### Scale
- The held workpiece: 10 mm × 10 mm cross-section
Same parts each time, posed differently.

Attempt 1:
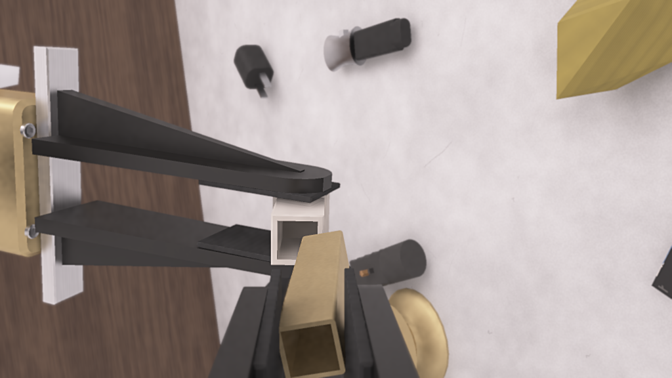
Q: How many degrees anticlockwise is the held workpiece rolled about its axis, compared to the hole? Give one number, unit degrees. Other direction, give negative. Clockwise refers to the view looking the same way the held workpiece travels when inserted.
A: 12.0
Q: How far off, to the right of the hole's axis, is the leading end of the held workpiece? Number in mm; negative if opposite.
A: 7.4
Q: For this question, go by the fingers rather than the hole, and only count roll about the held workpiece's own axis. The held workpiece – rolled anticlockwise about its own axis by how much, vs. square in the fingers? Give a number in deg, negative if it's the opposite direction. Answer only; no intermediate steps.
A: 10.8

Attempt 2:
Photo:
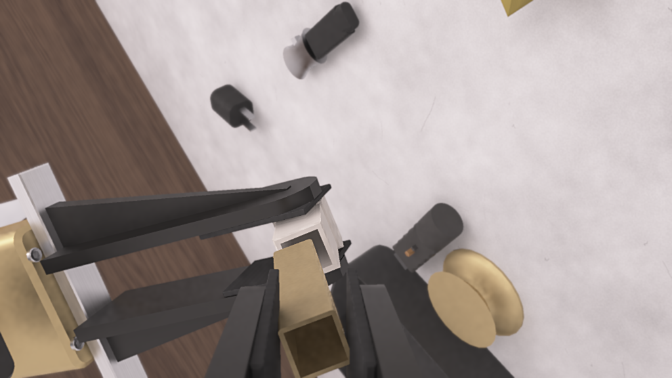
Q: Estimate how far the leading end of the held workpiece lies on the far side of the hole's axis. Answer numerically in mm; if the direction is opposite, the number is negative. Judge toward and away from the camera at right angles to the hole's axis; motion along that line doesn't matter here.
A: -0.7
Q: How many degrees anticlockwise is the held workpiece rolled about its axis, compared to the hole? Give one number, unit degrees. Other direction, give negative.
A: -3.0
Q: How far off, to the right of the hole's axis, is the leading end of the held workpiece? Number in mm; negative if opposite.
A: -1.8
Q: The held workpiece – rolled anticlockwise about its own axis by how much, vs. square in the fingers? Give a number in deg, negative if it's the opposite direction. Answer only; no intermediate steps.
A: 19.0

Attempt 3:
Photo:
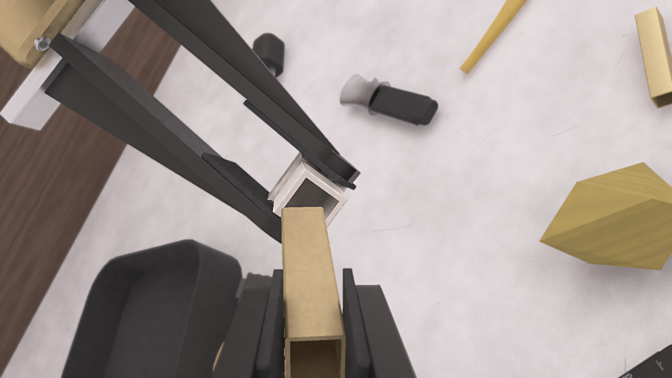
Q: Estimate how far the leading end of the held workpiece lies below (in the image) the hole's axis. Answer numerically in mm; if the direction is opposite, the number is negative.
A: 3.4
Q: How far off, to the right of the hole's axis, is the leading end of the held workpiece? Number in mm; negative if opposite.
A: -2.3
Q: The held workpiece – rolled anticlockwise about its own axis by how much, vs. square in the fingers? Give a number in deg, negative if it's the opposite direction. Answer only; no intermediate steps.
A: -0.7

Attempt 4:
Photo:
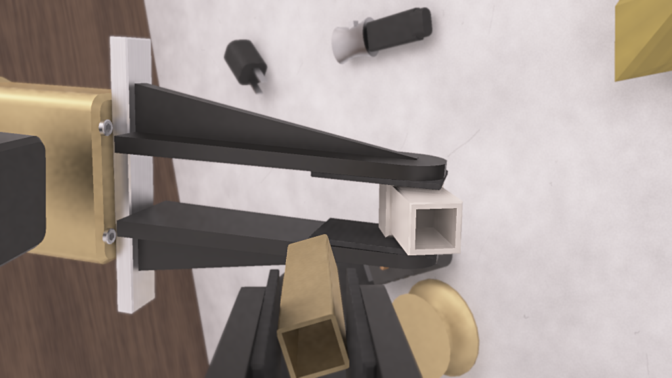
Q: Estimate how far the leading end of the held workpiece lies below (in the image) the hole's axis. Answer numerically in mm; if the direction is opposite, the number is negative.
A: 5.8
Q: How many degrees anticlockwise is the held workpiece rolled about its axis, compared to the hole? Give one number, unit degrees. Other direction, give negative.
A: 16.0
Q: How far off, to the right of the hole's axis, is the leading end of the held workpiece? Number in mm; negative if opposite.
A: -31.2
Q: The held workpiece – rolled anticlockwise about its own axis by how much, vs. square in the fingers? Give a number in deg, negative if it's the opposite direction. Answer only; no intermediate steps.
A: 16.0
